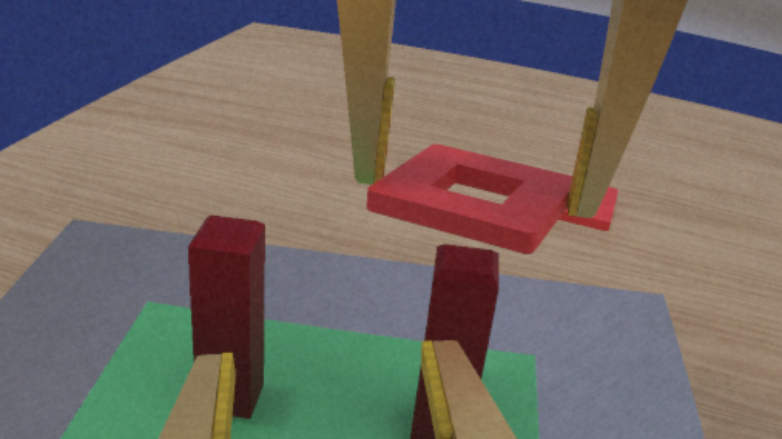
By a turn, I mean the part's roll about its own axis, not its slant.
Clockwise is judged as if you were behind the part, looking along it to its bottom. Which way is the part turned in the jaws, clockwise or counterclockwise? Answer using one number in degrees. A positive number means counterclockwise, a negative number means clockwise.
-20.2

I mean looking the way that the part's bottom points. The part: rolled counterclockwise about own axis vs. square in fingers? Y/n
no

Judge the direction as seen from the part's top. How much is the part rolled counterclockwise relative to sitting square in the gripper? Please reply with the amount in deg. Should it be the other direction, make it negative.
-20.2
